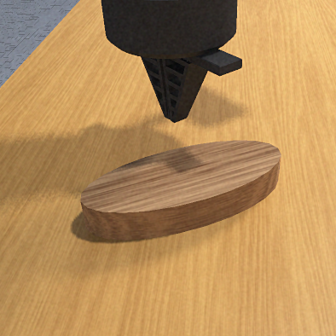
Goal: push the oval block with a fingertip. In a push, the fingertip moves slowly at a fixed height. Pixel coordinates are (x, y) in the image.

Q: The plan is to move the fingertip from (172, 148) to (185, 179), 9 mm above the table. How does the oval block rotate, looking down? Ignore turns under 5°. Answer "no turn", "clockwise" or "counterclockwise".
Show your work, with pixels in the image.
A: In the image, it goes mostly down.
The center of mass is at (186, 186).
The push's line passes through the center of mass.
Pushing down, through the center of mass, slides it with almost no turn.
Answer: no turn
